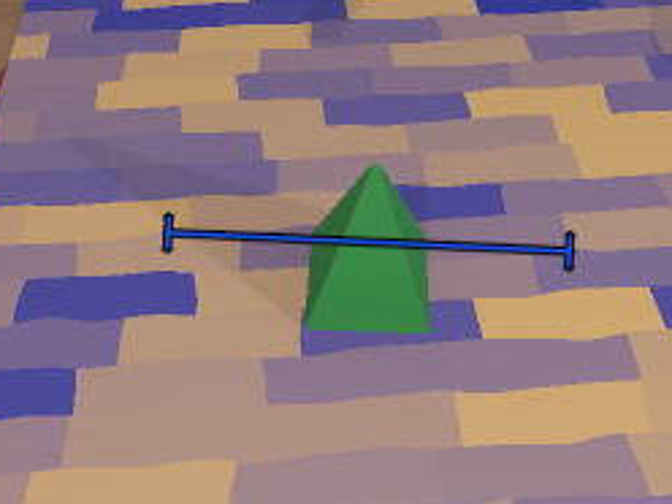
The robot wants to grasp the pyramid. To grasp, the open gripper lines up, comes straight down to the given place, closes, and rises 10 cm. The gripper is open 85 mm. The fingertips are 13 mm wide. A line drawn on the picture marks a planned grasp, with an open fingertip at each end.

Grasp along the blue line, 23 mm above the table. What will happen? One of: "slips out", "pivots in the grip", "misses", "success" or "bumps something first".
success
